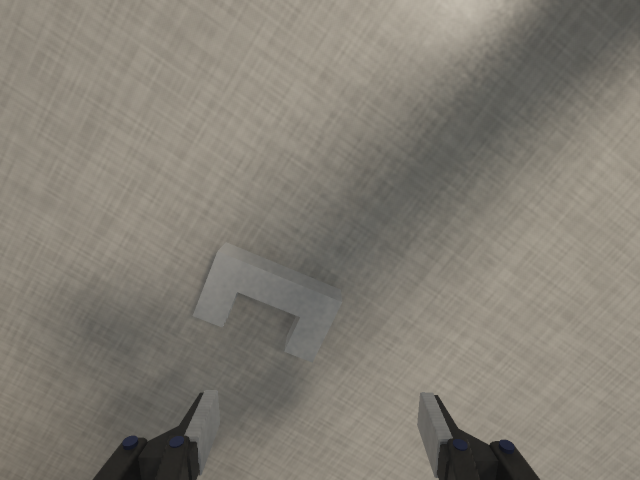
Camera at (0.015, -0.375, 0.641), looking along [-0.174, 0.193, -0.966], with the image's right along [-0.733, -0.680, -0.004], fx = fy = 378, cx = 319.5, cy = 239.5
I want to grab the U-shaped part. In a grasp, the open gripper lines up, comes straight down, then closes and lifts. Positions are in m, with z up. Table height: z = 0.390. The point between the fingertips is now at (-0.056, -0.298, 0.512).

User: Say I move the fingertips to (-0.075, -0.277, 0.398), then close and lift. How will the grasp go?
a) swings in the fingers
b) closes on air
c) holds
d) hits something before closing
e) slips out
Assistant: c

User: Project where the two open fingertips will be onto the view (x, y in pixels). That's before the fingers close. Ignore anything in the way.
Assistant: (264, 331) and (376, 332)

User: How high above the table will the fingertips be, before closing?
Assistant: 0.008 m

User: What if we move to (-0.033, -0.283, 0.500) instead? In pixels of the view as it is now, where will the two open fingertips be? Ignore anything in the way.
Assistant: (164, 379) and (350, 381)

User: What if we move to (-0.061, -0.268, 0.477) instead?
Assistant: (210, 401) and (366, 403)

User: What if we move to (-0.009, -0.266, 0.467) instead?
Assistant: (132, 331) and (288, 333)

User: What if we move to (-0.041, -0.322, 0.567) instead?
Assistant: (177, 467) and (507, 470)

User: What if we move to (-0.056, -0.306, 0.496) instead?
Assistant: (241, 369) and (423, 371)

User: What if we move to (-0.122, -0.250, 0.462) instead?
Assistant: (278, 464) and (415, 466)

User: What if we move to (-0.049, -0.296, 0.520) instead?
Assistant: (197, 414) and (408, 416)

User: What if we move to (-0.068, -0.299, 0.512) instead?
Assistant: (245, 421) and (441, 423)
